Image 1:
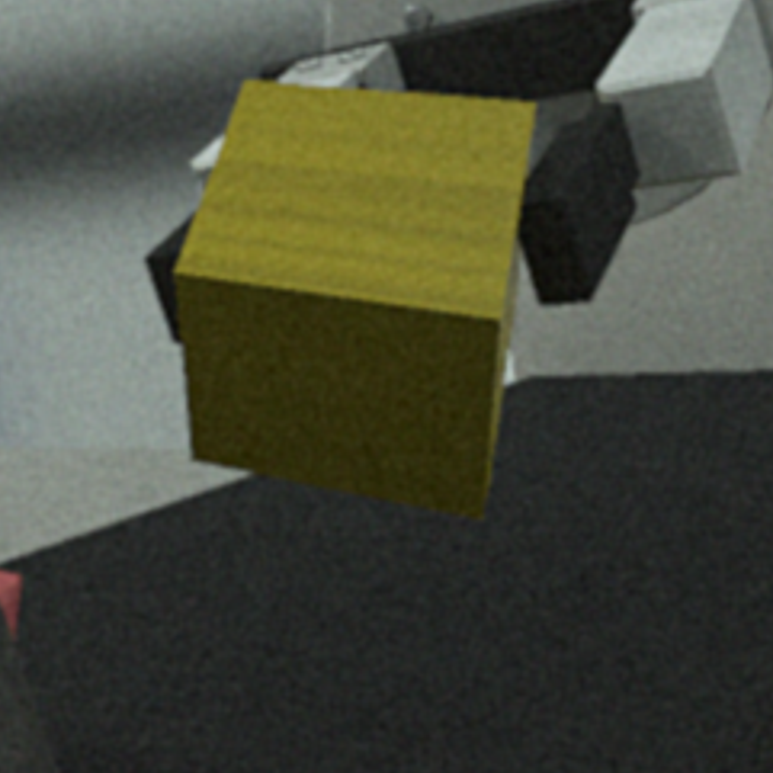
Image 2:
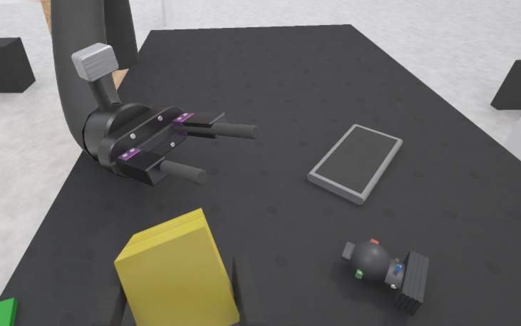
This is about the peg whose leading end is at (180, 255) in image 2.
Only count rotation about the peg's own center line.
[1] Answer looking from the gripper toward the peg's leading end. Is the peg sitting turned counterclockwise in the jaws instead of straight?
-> Yes

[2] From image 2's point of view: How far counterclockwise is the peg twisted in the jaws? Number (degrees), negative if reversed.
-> 21

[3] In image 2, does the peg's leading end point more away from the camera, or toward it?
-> Away

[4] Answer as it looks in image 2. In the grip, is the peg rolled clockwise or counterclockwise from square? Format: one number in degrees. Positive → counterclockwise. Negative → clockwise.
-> 21
